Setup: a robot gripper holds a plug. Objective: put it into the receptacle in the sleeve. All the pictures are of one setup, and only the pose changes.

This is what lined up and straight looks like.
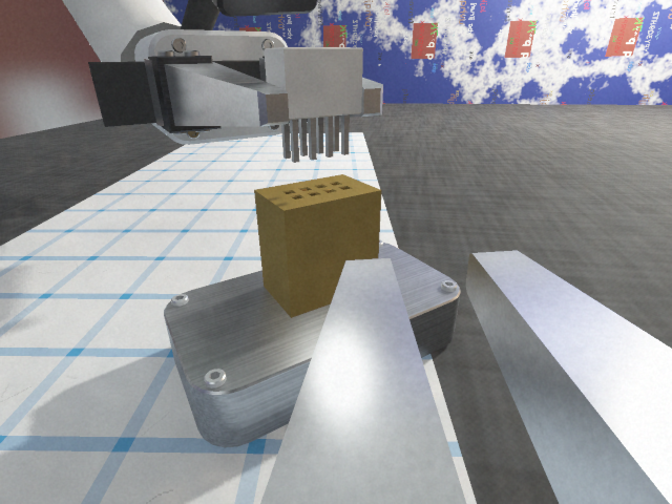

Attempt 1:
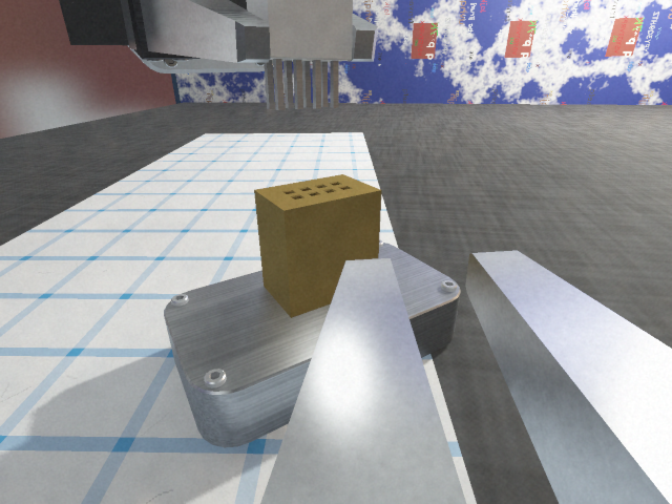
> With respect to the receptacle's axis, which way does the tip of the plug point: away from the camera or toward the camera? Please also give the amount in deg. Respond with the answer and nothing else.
Toward, 3 degrees
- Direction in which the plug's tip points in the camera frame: [0.00, 0.92, 0.39]
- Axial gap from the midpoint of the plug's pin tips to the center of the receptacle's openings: 22.2 mm

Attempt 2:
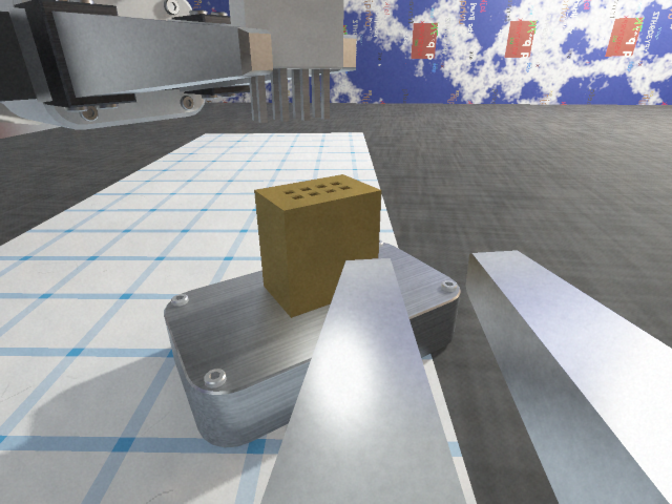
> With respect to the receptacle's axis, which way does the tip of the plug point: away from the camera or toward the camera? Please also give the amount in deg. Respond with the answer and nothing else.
Toward, 2 degrees
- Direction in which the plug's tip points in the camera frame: [0.01, 0.92, 0.40]
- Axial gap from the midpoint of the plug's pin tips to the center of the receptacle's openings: 20.6 mm

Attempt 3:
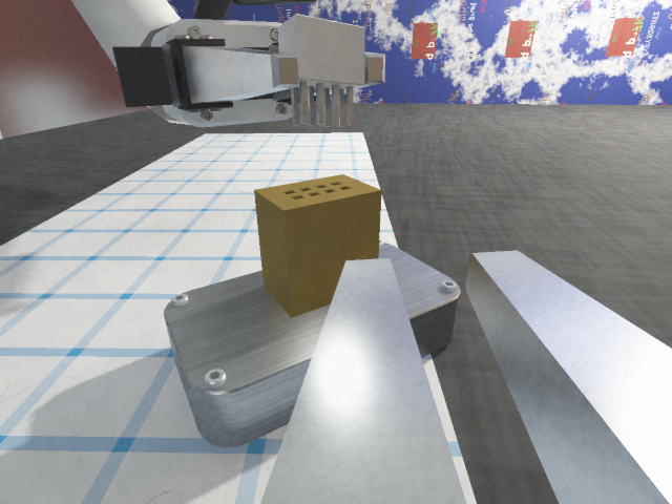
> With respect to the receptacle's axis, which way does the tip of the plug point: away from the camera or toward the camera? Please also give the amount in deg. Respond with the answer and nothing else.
Toward, 13 degrees
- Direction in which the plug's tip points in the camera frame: [0.02, 0.98, 0.21]
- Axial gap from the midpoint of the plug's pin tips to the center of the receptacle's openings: 15.9 mm
